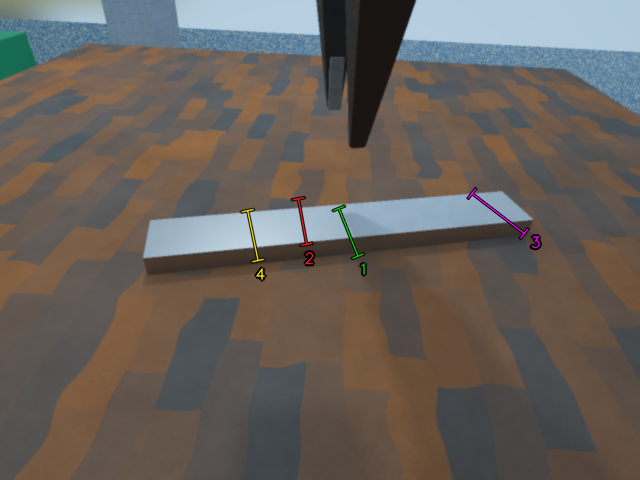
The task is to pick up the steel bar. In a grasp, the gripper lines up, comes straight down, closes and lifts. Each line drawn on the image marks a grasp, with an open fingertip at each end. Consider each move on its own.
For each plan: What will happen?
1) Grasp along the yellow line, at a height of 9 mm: It swings in the fingers, since they grip too far from its center of mass.
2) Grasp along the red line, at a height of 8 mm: A finger hits the steel bar on the way in.
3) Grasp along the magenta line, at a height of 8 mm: It swings in the fingers, since they grip too far from its center of mass.
